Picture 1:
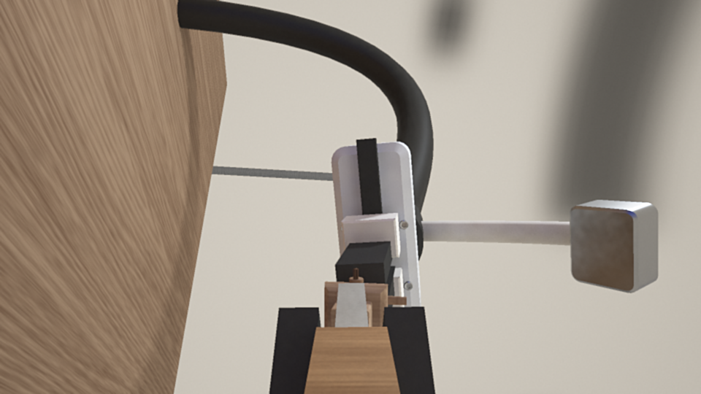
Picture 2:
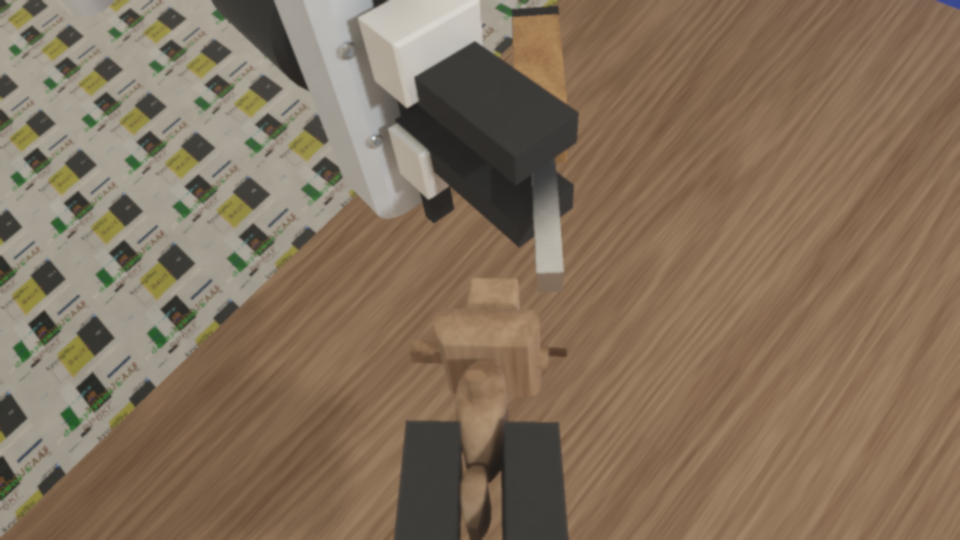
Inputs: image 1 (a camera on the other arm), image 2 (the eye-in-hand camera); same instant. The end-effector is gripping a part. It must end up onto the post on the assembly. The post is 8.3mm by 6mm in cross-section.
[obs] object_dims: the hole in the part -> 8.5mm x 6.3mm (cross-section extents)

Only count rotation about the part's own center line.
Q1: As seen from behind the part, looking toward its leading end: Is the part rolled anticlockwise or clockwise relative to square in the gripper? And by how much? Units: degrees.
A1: 5° anticlockwise

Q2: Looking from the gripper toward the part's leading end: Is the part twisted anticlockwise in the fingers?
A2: yes

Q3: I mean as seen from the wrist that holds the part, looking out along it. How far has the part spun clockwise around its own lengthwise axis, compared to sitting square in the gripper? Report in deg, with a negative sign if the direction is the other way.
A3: -5
